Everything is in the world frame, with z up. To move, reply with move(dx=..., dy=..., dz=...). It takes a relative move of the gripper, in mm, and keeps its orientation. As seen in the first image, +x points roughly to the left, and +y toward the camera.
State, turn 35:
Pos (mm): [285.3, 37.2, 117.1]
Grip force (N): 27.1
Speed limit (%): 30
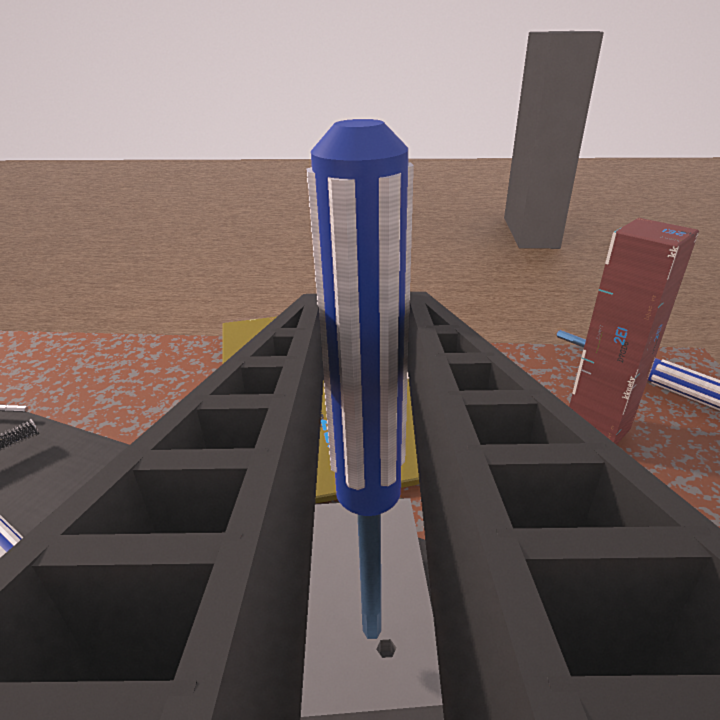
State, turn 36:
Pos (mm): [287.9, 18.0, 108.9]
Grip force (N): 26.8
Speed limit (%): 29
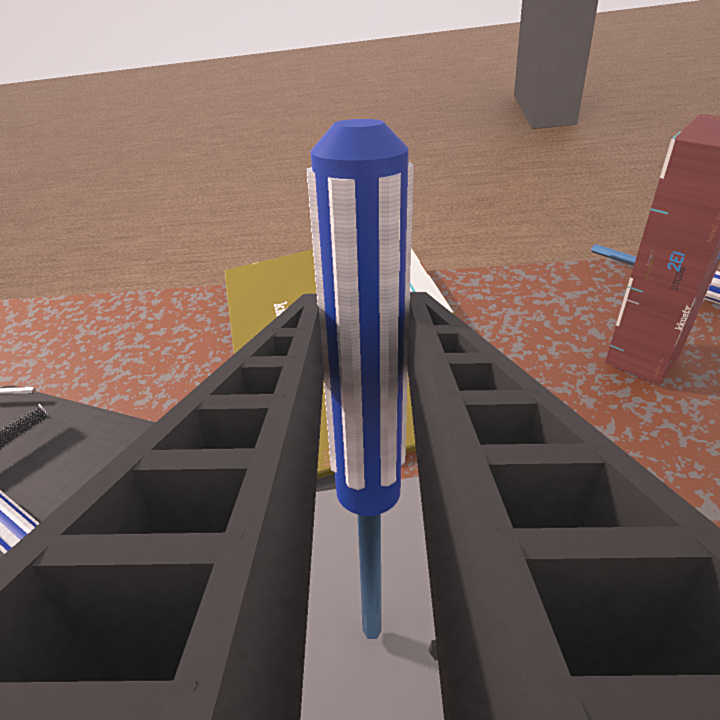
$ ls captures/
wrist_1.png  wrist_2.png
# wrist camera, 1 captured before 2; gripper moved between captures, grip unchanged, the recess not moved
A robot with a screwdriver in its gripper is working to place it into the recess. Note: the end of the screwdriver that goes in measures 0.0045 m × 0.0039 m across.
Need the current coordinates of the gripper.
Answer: [287.9, 18.0, 108.9]
